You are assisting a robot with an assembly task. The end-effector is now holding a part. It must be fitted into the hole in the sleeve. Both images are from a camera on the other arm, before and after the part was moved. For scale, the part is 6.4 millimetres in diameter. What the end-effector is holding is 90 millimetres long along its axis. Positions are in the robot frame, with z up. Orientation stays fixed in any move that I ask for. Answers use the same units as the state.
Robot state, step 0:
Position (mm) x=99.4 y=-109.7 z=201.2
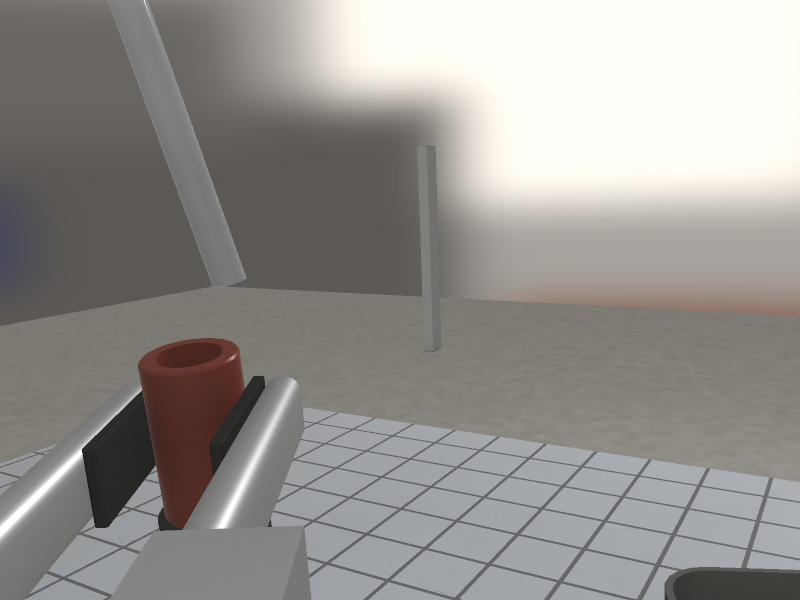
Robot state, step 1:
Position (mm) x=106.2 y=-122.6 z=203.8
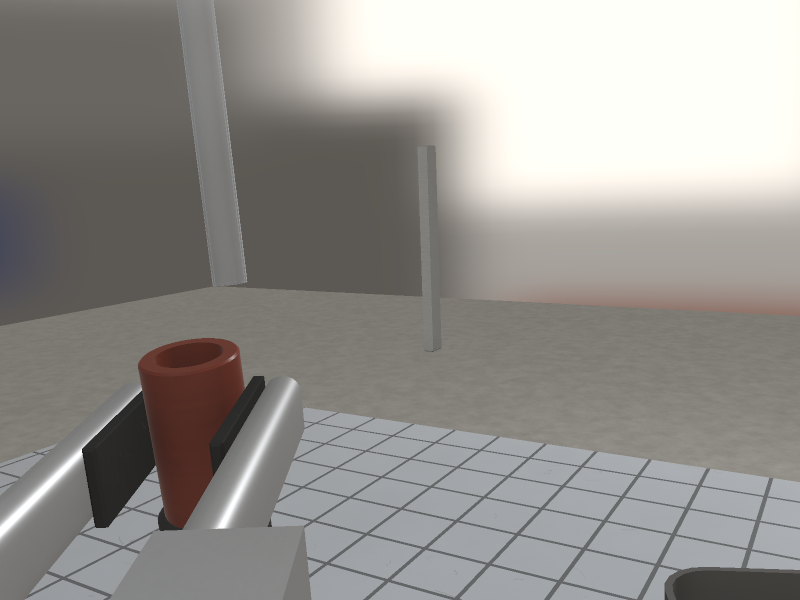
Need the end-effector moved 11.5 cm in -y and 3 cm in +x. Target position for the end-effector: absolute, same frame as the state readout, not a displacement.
x=136.2 y=-237.6 z=203.8
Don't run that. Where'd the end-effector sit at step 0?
x=99.4 y=-109.7 z=201.2
